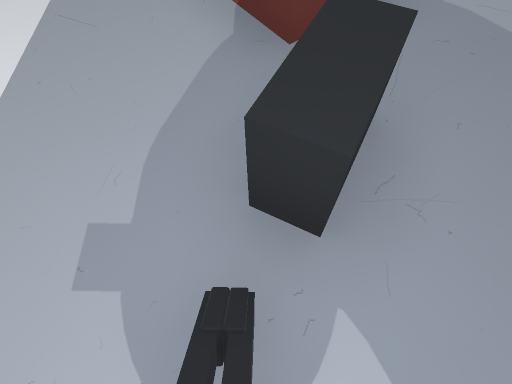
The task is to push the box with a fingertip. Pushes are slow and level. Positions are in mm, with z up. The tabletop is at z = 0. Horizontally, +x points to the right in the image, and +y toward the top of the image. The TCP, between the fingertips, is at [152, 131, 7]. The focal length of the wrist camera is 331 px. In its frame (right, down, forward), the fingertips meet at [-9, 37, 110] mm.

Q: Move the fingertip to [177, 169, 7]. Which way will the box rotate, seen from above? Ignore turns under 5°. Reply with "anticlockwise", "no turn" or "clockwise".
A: no turn
